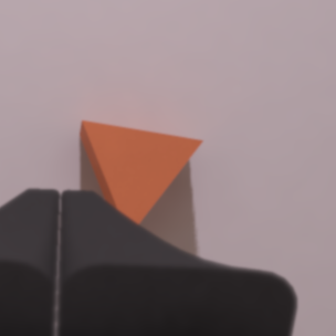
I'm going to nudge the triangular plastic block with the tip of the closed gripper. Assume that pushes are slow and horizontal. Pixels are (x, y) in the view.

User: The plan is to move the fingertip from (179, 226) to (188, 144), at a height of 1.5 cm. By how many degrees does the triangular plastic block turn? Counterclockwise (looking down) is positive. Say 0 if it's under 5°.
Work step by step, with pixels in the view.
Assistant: In the view, it goes mostly up.
The center of mass is at (133, 170).
The push's line passes right of the center of mass.
Pushing up, right of the center of mass, turns it counterclockwise.
Answer: 16
